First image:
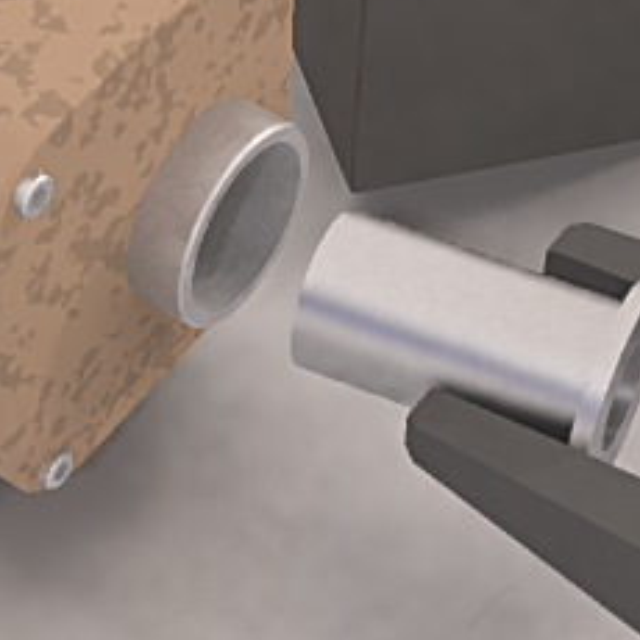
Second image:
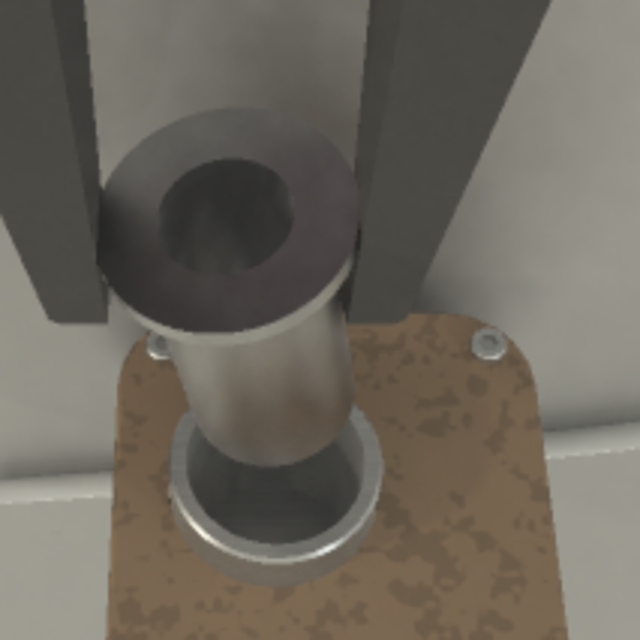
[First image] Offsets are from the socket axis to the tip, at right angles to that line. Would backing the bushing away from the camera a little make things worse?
Yes
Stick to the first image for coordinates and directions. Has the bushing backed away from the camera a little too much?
Yes
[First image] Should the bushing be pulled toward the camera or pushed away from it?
pulled
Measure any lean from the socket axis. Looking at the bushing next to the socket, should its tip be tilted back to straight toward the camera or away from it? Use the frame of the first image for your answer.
Its tip should be tilted back away from the camera.
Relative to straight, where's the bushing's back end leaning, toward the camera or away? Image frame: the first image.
It's leaning away from the camera.
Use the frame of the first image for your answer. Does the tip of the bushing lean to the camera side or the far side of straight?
It leans to the camera side, by 3.8°.
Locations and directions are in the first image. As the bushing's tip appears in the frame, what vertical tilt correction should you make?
Tip tilted up
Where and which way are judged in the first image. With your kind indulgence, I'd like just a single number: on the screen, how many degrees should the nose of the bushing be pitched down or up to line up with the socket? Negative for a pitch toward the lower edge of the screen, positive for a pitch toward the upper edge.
+8.1°
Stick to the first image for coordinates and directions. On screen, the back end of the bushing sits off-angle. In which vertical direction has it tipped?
Up
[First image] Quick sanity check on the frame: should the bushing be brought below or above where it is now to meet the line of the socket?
Above
